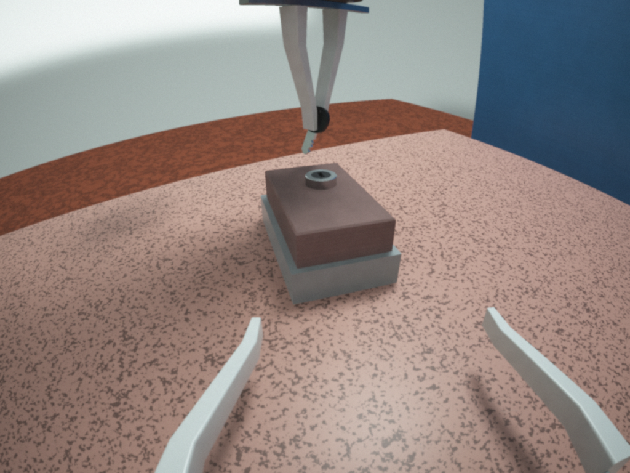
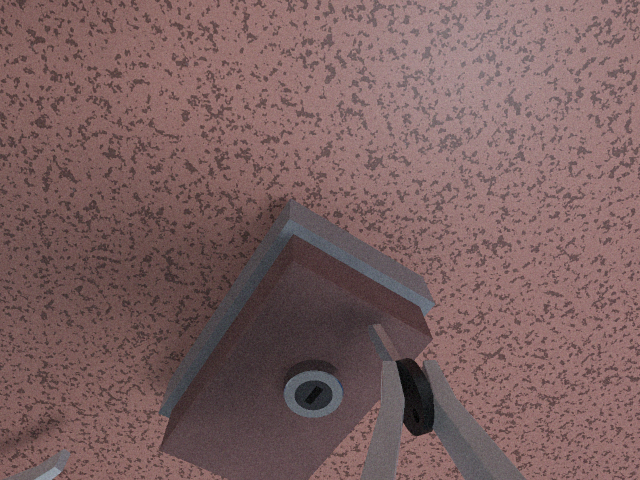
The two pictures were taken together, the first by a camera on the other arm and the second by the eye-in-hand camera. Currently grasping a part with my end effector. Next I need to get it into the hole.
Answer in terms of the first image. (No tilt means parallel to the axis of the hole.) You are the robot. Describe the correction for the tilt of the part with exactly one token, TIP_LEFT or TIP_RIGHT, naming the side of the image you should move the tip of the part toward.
TIP_RIGHT

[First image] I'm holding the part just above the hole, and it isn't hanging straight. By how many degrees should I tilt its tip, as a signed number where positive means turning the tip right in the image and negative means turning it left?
19°

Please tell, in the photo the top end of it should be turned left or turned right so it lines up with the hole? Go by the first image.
left

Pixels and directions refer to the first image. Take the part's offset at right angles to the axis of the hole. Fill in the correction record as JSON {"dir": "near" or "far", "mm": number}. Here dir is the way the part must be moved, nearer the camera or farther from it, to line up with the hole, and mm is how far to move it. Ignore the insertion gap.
{"dir": "near", "mm": 35.8}

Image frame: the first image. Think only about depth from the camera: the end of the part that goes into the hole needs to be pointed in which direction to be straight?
Away from the camera

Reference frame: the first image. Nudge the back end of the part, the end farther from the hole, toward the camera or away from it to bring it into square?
Toward the camera

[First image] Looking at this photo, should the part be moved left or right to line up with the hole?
It should be moved right.

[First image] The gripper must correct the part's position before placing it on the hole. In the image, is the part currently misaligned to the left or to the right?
To the left
